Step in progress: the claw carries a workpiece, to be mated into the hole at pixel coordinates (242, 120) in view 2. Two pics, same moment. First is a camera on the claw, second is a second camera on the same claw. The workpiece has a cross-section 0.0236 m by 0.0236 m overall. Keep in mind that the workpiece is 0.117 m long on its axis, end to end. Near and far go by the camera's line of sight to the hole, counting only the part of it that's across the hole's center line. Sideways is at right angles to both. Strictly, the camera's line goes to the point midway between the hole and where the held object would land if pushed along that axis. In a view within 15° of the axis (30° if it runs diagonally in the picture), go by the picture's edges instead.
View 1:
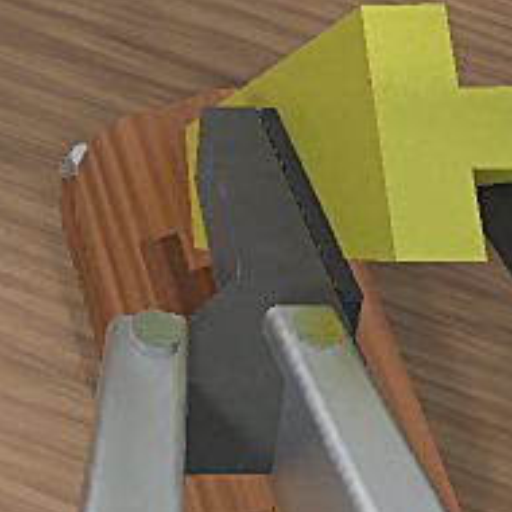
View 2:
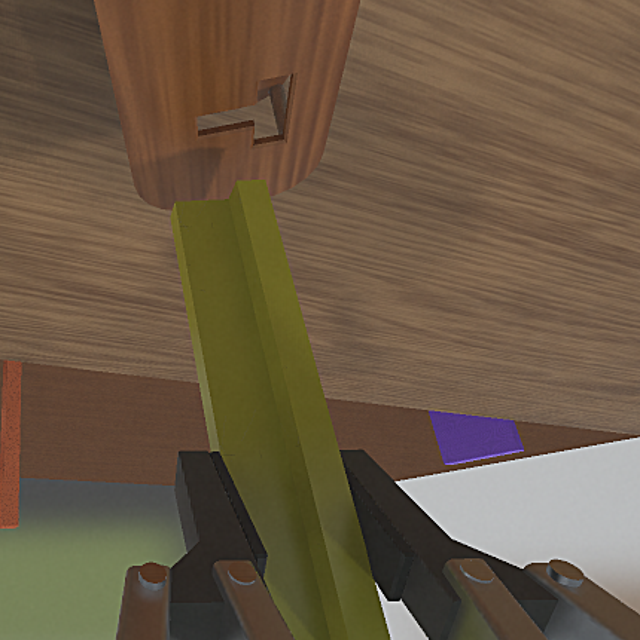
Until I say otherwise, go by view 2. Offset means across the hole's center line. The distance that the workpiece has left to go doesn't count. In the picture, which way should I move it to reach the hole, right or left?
right
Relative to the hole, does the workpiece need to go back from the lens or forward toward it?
Forward toward the lens, 15.8 mm.
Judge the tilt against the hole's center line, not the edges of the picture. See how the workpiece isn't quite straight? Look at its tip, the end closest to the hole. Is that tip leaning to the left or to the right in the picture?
Left
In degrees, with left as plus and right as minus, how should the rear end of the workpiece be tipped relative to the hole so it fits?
+2.7°
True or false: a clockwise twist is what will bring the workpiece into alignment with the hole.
False
